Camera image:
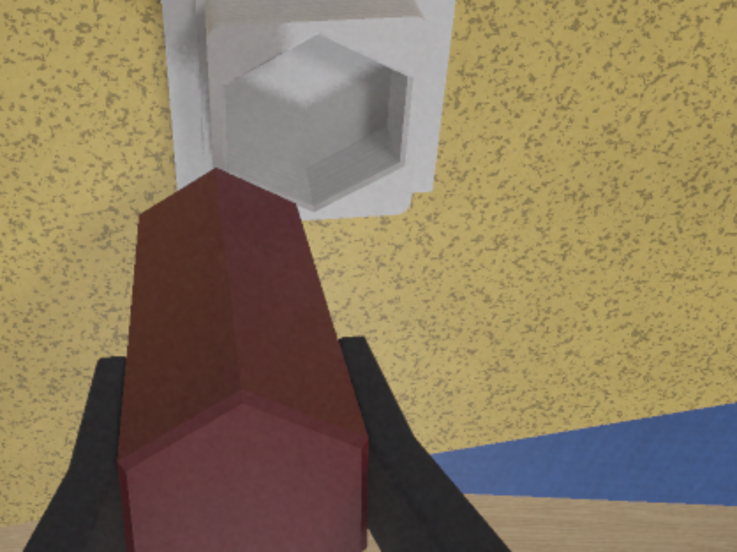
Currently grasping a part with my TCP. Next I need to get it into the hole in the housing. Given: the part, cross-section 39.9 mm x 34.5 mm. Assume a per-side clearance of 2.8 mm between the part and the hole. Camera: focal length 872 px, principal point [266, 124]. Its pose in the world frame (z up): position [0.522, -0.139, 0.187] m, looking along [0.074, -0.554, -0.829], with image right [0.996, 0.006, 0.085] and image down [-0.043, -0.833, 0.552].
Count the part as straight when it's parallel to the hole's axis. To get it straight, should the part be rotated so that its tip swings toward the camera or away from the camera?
Toward the camera

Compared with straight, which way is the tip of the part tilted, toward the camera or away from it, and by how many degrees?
Away from the camera, 13°

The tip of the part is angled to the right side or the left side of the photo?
It is angled to the left side.

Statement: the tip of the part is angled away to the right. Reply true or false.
false

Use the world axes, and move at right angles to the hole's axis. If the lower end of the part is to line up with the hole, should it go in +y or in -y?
+y

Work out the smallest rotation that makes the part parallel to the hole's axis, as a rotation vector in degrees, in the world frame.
[14, -1, 0]

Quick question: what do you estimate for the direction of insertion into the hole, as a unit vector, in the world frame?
[0.00, 0.00, -1.00]

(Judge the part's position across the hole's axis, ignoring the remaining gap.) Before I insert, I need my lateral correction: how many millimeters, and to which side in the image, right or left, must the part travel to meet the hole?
25 mm, right

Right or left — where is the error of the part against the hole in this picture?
Left

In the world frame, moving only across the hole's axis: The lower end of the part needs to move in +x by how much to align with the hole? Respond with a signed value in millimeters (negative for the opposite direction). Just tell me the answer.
23

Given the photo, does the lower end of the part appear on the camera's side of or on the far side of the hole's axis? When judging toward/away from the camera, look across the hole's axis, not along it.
Far side

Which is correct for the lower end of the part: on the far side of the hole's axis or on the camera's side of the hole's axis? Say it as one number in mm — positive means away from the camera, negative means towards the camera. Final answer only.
20
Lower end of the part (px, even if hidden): [220, 246]
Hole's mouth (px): [316, 128]
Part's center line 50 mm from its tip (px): [234, 385]
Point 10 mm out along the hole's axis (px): [322, 153]
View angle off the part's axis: 28°
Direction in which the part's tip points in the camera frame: [-0.10, -0.34, 0.93]
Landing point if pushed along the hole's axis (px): [217, 211]
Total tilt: 14°
